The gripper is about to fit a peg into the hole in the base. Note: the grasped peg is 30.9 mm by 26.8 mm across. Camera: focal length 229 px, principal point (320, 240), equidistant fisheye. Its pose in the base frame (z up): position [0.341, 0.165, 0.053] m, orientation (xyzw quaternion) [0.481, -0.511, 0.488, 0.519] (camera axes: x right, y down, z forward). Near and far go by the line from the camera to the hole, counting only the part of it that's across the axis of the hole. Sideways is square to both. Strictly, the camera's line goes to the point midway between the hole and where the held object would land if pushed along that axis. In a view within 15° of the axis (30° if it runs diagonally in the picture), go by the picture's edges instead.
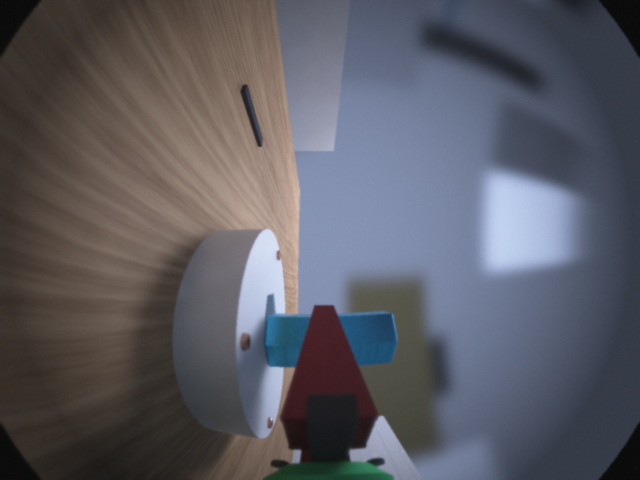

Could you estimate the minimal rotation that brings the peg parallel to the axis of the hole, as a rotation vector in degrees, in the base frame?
[-1, 0, 0]
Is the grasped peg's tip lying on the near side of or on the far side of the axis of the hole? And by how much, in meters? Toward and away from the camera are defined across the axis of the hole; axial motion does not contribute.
Unclear from this view: probably between 0.0190 m to the near side and 0.0060 m to the near side. A closer look or another angle would help.
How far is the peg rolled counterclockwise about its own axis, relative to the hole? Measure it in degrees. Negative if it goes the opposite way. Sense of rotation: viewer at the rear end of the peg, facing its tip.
-1.5
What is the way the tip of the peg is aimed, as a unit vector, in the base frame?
[-0.01, 0.01, -1.00]
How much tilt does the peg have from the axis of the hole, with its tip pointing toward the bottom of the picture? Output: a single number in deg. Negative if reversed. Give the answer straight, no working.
0.6
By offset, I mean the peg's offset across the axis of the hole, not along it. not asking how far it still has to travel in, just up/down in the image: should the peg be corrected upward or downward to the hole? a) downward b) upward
b
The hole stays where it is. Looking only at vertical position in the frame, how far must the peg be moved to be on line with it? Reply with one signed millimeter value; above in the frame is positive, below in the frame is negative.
+10.4 mm
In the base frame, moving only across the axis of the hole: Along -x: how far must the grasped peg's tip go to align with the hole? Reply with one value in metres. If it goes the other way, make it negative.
-0.0043
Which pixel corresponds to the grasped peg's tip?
(269, 339)
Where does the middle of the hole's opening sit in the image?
(270, 320)
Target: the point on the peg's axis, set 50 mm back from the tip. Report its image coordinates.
(363, 337)
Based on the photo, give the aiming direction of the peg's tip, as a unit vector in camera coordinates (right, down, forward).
[-1.00, 0.01, -0.03]
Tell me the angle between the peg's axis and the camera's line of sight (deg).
79.1°
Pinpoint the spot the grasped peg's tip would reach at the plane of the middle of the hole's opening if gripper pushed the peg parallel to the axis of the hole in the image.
(266, 338)
